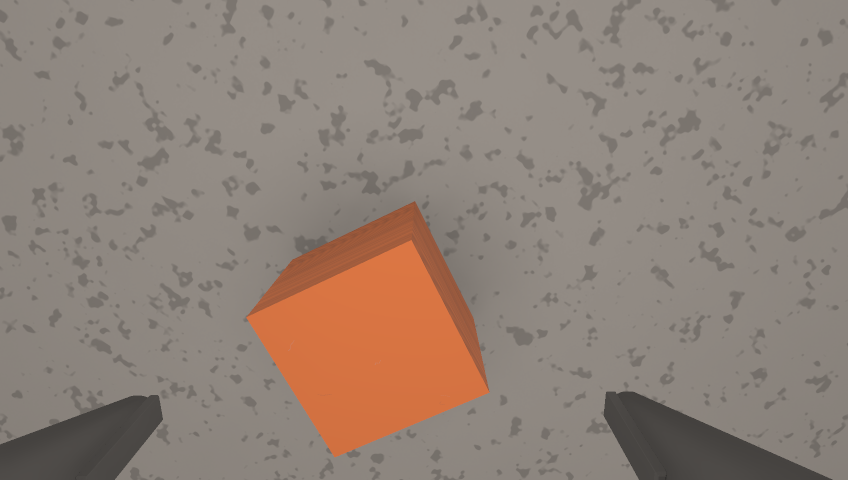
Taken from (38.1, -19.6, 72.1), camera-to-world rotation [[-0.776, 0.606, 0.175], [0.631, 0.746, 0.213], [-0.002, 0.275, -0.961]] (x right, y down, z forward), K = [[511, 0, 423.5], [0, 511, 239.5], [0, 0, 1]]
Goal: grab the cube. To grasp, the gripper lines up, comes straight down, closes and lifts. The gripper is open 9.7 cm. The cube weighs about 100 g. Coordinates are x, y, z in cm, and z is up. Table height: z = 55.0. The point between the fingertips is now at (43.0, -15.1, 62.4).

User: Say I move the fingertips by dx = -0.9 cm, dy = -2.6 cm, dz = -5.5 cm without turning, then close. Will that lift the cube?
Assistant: No.
